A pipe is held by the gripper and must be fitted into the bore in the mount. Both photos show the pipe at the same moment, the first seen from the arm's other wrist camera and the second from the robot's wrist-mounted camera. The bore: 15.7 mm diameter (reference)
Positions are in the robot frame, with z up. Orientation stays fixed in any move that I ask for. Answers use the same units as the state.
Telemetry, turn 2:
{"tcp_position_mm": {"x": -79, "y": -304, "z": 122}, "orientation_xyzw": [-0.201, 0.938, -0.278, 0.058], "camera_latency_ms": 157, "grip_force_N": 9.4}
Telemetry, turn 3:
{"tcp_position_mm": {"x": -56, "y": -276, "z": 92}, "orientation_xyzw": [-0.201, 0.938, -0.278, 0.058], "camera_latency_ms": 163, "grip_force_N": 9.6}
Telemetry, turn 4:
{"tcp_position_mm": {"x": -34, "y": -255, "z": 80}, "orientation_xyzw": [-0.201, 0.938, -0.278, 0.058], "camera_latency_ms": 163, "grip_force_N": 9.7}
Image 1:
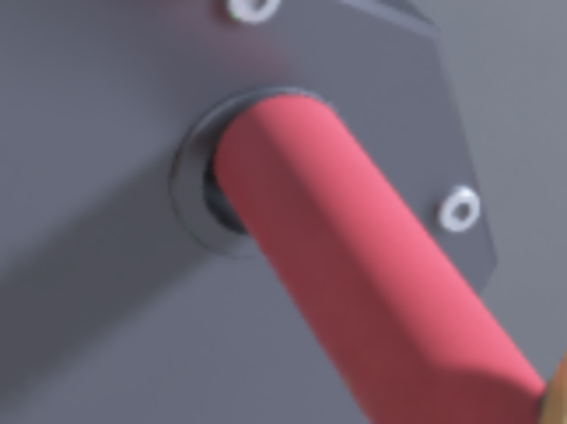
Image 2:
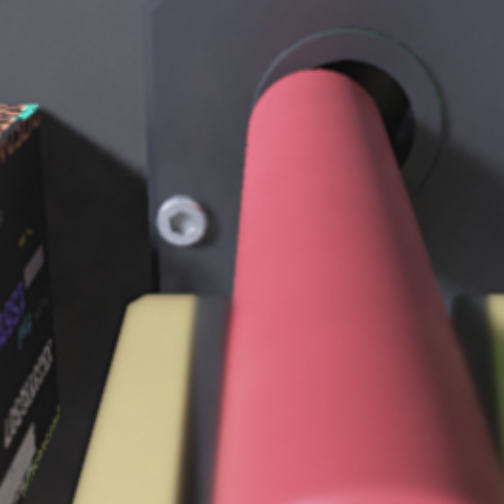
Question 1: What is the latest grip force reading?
9.7 N
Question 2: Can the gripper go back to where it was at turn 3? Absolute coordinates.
{"x": -56, "y": -276, "z": 92}
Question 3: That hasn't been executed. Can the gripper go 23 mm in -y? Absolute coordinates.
{"x": -34, "y": -278, "z": 80}
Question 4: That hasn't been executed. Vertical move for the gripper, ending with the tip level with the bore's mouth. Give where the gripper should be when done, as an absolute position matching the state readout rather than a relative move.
{"x": -34, "y": -255, "z": 78}
